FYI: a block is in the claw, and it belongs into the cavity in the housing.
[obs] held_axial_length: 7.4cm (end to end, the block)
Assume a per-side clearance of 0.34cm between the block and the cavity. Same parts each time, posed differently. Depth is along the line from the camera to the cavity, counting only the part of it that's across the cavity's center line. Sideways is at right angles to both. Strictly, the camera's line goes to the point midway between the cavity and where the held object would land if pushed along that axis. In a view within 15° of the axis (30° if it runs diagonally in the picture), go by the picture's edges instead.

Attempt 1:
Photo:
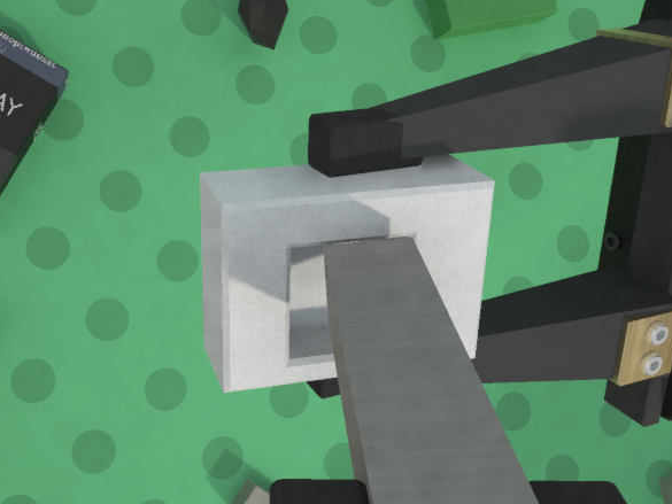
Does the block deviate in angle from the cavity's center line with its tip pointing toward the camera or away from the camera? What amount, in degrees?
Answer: 10° away

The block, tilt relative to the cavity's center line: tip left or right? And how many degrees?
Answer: 11° right

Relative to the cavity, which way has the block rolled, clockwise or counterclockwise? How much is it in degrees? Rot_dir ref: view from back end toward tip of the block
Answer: 5° counterclockwise
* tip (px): (369, 281)
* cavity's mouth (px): (350, 300)

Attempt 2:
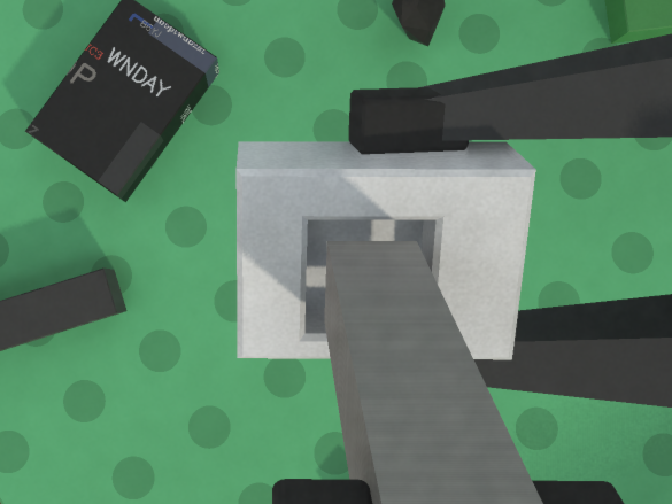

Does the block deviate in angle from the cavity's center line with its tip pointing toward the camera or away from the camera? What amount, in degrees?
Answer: 0°

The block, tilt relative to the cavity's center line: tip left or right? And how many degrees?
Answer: 0°

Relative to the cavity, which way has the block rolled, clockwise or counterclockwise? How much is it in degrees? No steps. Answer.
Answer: 0°
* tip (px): (369, 281)
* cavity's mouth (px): (369, 280)

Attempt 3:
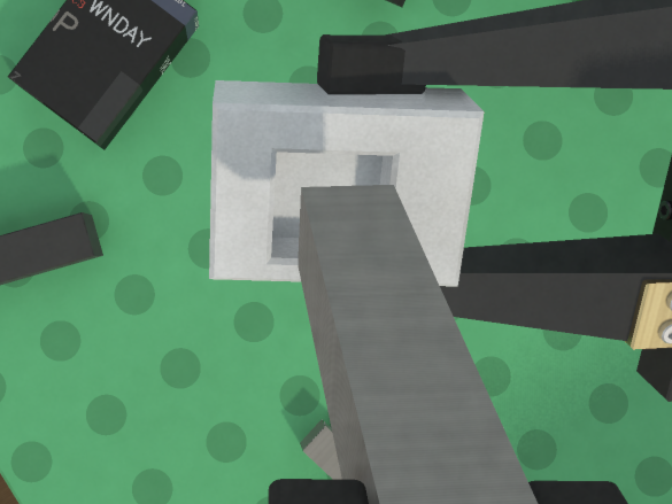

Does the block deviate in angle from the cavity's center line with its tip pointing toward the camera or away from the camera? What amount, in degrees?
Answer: 9° toward

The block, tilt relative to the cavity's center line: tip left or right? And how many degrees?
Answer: 1° left

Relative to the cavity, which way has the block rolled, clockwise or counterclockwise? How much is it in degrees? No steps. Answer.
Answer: 2° counterclockwise
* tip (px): (344, 224)
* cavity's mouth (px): (331, 210)

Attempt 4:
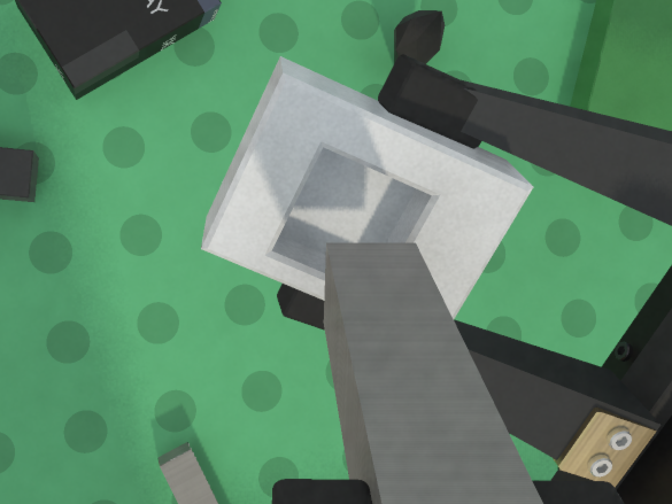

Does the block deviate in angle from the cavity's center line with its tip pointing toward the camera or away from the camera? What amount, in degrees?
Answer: 0°

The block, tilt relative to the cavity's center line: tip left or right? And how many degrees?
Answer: 0°

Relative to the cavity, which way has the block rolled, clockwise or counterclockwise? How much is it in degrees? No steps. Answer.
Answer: 24° counterclockwise
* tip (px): (368, 282)
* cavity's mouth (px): (351, 225)
